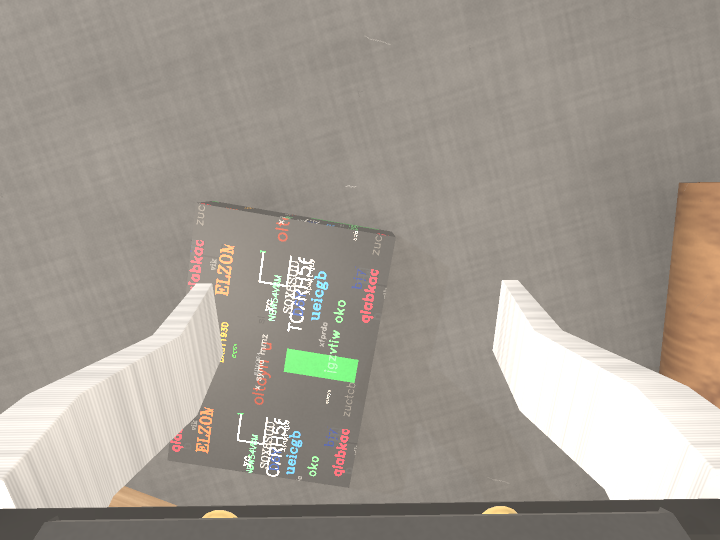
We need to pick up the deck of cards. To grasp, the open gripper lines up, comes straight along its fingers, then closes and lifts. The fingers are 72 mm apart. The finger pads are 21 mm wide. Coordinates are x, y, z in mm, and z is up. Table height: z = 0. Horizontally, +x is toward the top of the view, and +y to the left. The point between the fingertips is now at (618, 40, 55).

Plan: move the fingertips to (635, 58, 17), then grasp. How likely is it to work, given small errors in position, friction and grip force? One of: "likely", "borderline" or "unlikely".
borderline
